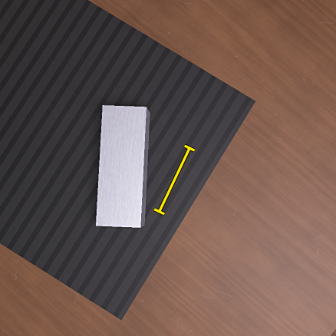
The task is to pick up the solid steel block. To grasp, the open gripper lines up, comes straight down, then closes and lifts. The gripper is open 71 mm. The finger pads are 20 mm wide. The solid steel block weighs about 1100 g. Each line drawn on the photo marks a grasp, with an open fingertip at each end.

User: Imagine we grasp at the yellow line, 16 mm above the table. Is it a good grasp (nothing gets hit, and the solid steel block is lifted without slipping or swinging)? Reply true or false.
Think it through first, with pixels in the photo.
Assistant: Open fingertips: (159, 211) and (189, 148)
Way in: clear.
Between the pads: nothing. They close 7 mm to the side of it.
Answer: false
